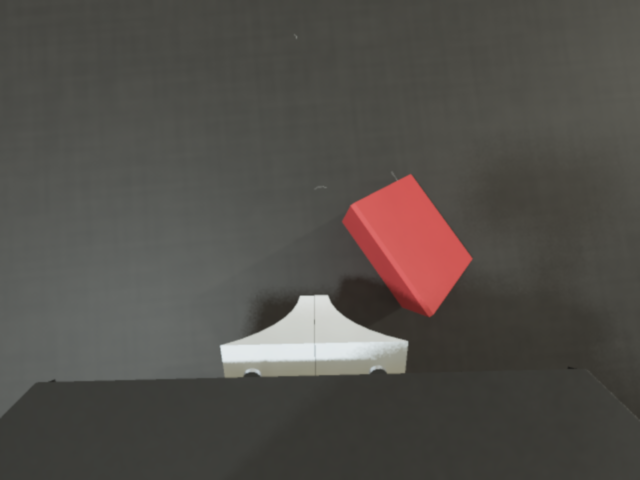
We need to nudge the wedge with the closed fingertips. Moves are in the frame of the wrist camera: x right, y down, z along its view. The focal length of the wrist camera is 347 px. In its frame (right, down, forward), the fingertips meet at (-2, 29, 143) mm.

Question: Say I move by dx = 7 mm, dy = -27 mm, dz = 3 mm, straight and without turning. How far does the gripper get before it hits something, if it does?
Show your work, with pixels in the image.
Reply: Path of the gripper's tip: (314, 310) to (330, 245)
Height above the table: 32 mm to 32 mm
Nothing is in the way.
Answer: All the way

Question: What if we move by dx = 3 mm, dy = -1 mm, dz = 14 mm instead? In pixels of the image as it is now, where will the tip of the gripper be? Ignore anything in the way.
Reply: (321, 302)

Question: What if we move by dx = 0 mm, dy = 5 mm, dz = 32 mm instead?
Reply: (315, 307)

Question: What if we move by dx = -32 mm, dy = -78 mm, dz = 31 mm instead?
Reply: (252, 142)

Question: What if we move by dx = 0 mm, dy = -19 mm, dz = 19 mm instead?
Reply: (314, 261)
